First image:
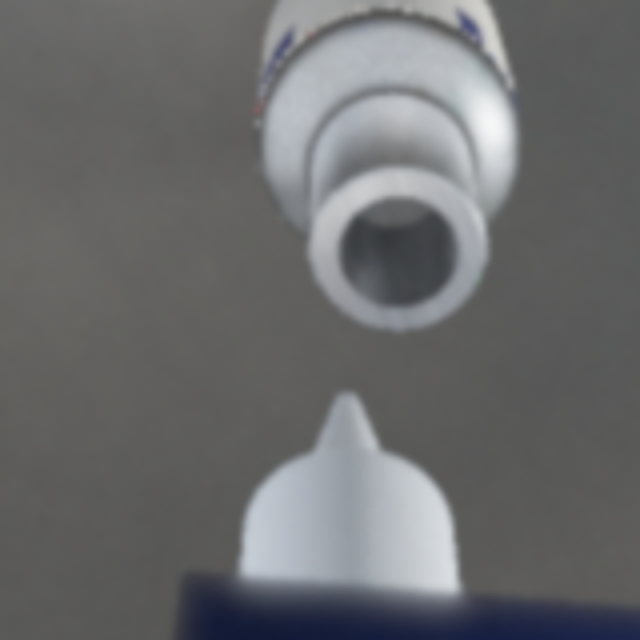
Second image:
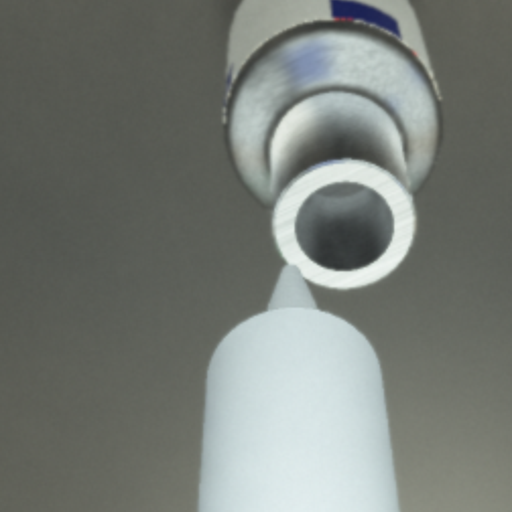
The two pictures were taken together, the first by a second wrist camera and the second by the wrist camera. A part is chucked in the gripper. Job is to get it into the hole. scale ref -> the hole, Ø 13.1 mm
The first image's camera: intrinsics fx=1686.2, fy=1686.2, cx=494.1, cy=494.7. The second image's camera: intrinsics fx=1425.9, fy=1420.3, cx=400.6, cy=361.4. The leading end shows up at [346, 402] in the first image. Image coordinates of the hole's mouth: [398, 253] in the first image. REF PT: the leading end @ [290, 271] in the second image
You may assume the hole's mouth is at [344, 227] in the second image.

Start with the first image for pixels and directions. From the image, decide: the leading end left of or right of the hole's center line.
Left

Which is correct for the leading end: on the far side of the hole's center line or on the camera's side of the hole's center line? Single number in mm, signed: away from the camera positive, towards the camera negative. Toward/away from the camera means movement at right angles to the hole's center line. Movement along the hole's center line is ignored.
6.3

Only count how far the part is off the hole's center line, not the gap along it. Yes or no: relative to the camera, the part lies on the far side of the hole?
Yes
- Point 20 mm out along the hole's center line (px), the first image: [405, 334]
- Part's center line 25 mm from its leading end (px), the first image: [348, 540]
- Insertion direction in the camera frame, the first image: [-0.08, -0.52, 0.85]
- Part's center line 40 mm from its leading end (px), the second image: [297, 473]
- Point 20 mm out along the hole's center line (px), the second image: [352, 300]
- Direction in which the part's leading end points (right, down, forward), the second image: [-0.08, -0.52, 0.85]
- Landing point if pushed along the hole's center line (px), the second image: [288, 193]
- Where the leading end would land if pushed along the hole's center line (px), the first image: [345, 309]
